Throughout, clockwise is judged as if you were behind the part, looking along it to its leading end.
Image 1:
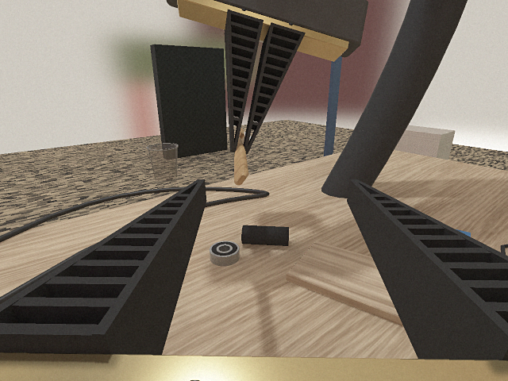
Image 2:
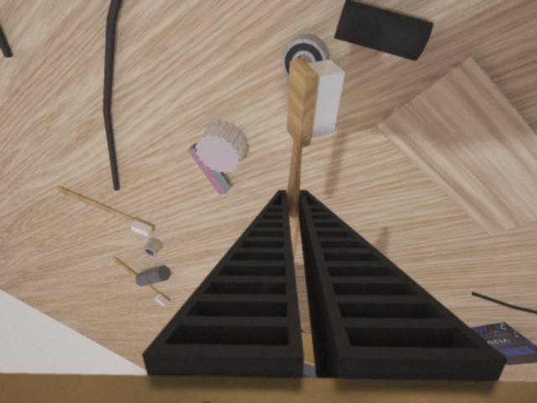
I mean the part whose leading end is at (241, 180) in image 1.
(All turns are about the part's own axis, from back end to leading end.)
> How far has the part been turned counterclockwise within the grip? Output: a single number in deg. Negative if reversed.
22
